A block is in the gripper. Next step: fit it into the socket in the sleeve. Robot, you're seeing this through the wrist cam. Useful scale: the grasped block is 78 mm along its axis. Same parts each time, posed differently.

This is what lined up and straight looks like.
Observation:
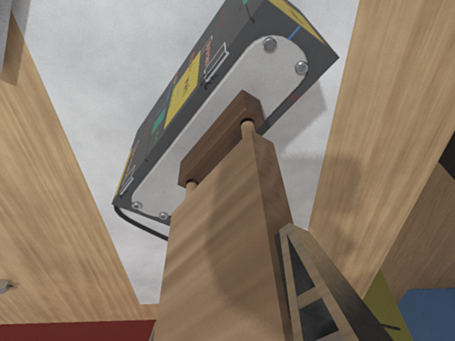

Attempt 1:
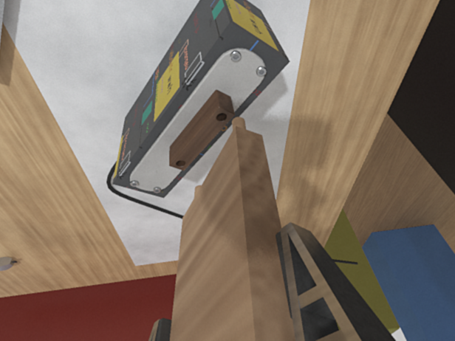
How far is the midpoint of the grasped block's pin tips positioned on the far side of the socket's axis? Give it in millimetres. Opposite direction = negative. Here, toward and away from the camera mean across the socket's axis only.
-21.3
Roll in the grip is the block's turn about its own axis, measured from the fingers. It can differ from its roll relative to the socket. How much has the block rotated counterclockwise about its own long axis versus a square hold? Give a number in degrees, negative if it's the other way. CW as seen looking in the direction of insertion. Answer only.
+12
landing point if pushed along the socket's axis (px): (211, 111)
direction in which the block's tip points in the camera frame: [-0.02, -0.58, 0.82]
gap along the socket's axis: 30.8 mm

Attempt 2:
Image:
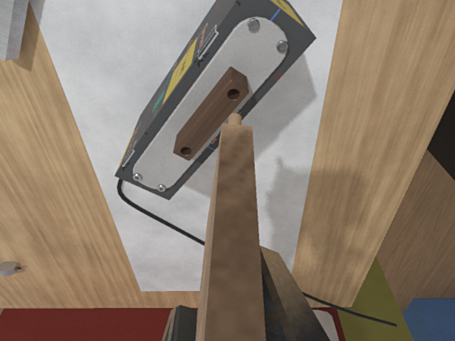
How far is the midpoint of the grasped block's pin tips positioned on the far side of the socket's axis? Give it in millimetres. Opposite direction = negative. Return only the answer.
+1.2
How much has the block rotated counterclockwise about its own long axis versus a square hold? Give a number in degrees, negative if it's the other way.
+28
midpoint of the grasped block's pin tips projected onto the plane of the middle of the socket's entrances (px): (227, 127)
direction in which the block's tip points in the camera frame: [0.05, -0.56, 0.83]
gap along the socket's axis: 21.7 mm

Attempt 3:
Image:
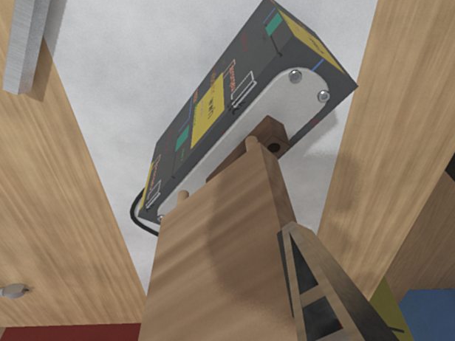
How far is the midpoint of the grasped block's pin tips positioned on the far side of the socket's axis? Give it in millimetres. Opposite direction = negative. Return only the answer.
-9.3
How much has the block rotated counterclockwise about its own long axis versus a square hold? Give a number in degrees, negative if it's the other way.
-11
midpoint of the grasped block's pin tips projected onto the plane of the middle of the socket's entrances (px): (215, 163)
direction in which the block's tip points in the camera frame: [-0.02, -0.49, 0.87]
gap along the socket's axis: 3.0 mm

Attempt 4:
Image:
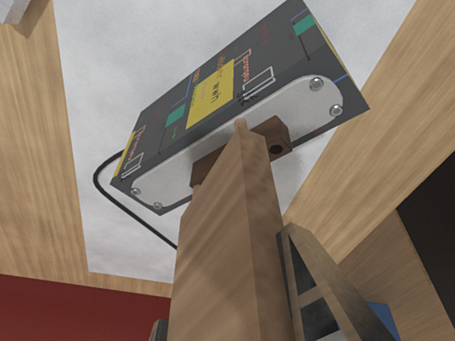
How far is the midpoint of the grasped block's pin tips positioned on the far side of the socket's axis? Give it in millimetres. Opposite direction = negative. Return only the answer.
-9.7
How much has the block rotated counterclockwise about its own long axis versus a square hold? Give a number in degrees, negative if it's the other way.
+10
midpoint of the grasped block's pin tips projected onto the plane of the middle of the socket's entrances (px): (217, 154)
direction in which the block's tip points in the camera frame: [-0.02, -0.58, 0.82]
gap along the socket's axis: 2.0 mm
